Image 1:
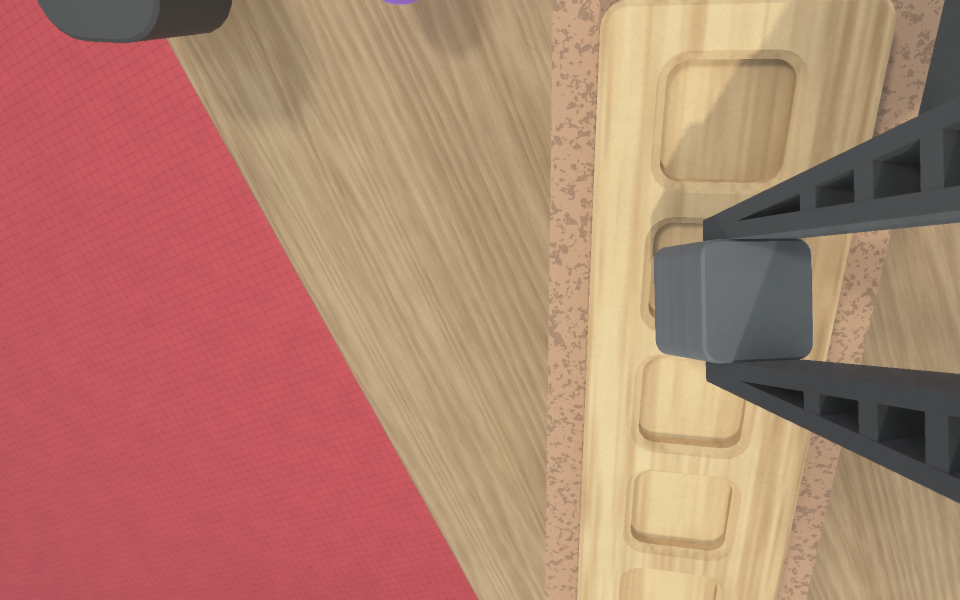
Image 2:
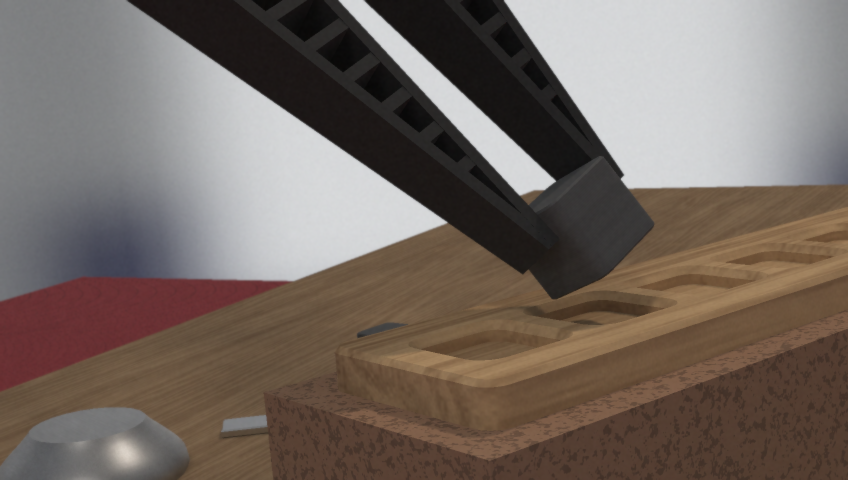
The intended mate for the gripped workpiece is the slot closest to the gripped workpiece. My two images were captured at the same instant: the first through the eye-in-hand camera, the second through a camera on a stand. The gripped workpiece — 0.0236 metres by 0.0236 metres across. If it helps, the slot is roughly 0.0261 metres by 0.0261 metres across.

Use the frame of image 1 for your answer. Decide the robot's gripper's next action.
Swing the gripped workpiece's tail end 29° left and 18° away from the camera, pivoting on its leading end. Move the gripped workpiece 0.002 m right. Then guide it straight in.
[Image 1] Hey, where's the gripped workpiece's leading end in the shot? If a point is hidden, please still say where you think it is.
(703, 299)
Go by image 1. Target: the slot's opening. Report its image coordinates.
(708, 279)
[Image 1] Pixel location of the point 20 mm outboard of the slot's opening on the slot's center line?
(717, 316)
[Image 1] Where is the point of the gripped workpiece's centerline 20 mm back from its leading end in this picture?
(756, 300)
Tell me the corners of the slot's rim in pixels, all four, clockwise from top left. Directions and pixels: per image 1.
(655, 224), (775, 228), (759, 332), (647, 325)
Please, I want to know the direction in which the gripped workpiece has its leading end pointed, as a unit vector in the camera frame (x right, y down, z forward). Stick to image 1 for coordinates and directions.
[-0.19, 0.00, 0.98]
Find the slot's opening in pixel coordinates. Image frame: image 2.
(599, 306)
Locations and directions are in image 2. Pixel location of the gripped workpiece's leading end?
(603, 262)
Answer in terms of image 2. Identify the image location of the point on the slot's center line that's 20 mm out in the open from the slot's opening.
(594, 225)
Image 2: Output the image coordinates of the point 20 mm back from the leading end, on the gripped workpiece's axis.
(552, 197)
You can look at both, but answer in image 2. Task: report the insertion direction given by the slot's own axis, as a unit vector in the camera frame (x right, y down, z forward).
[0.09, 0.98, 0.16]
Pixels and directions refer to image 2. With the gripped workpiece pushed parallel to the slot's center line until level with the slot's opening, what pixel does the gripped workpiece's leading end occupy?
(606, 307)
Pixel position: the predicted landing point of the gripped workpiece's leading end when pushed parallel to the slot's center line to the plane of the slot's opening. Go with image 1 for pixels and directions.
(699, 280)
